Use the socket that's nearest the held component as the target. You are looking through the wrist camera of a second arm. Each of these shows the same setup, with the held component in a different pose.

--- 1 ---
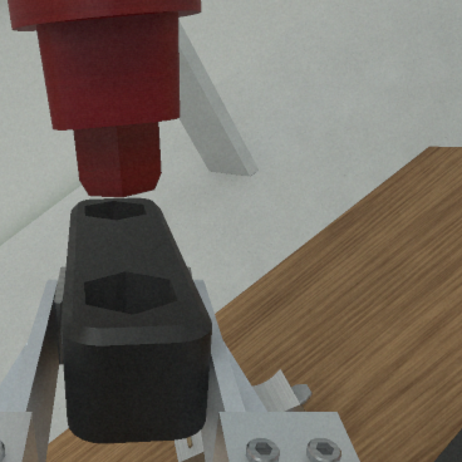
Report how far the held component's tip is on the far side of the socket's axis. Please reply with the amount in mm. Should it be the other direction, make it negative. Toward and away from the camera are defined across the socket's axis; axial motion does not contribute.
12.7
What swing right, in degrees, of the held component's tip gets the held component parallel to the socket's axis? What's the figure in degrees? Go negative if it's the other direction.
-4
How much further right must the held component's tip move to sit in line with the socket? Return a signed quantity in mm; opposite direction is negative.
1.3
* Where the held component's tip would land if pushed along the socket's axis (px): [122, 264]

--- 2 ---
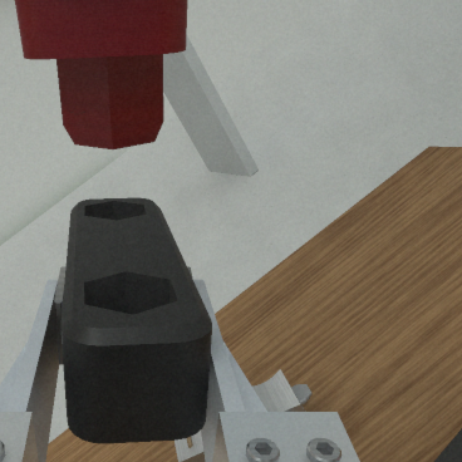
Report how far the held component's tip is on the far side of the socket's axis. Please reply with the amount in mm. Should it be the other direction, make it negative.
-1.1
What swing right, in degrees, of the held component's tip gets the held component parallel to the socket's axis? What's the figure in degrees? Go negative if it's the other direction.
-2
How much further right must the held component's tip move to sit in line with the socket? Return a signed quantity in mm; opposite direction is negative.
1.9
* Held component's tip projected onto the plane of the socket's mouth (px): [118, 293]

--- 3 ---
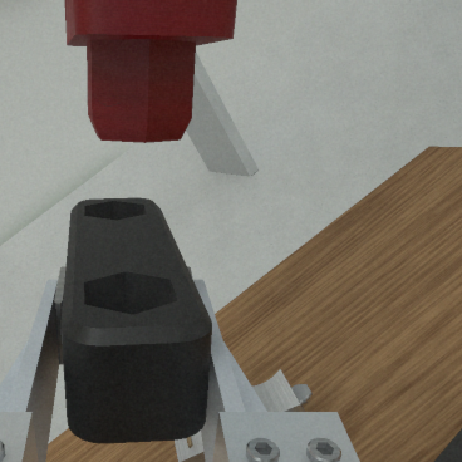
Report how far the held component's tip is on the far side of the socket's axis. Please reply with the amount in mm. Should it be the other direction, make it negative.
-1.3
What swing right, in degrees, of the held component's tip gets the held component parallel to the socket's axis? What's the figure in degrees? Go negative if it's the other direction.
1
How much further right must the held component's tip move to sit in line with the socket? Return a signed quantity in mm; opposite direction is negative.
-1.5
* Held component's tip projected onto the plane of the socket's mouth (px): [137, 294]

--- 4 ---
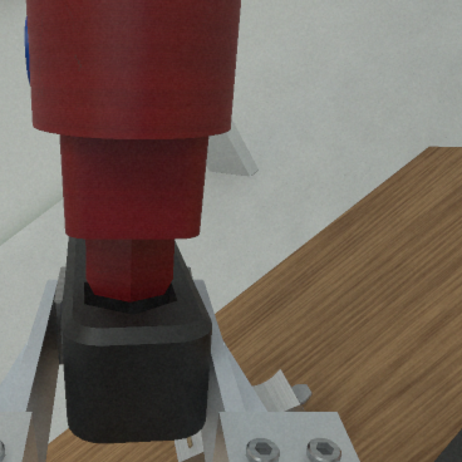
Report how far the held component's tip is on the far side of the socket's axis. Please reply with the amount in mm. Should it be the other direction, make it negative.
0.6
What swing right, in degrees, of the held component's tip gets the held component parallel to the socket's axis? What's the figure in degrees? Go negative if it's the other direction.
1
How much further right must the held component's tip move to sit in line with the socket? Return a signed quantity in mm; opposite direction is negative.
0.1
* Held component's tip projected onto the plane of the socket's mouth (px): [128, 289]

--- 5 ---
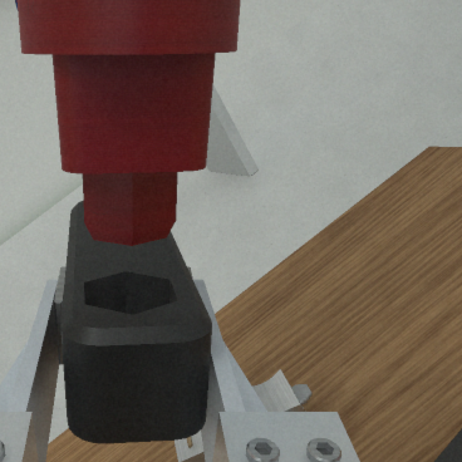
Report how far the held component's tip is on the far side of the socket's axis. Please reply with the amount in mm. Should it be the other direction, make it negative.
0.0
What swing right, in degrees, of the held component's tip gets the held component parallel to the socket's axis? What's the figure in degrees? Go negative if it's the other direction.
0
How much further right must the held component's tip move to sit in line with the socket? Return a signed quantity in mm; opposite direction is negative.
0.0
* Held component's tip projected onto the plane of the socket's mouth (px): [129, 291]

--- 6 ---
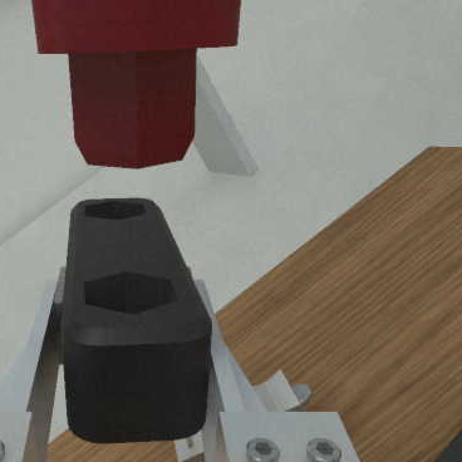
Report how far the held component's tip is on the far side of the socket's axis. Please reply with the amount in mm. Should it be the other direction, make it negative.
-15.3
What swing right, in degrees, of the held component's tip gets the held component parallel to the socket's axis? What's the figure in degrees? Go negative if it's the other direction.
-1
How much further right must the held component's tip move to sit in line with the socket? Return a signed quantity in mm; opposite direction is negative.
-0.7
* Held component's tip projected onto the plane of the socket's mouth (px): [133, 332]

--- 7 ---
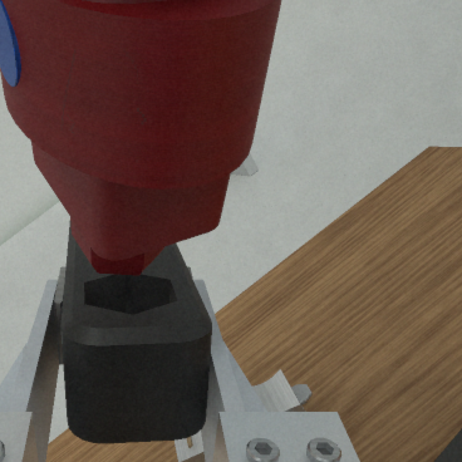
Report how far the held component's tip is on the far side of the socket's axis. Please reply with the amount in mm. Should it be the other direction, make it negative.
1.6
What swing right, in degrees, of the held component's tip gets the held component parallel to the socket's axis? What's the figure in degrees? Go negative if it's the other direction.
1
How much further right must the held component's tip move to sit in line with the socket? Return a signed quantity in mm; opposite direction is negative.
1.4
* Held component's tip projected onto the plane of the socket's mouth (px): [121, 287]

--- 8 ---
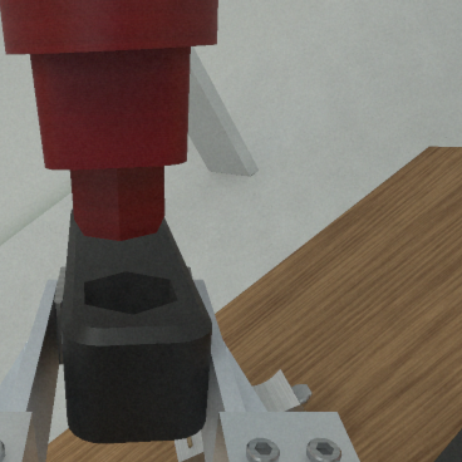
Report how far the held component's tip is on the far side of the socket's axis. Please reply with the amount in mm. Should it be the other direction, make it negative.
1.2
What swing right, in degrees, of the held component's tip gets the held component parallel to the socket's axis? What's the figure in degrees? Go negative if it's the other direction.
-2
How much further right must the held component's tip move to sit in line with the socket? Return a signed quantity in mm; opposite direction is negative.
1.4
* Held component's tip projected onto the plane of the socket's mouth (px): [121, 288]
